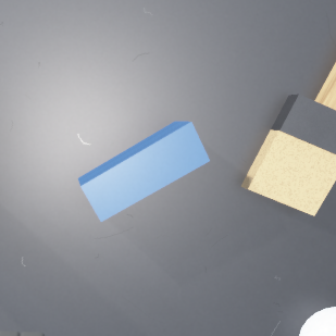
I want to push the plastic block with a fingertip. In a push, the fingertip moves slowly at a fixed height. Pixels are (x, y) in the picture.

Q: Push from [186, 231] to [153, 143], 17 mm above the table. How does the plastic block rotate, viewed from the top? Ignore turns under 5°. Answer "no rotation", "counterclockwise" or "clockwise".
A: counterclockwise

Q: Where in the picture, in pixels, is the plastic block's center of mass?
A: [139, 170]

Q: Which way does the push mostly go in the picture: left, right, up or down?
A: up
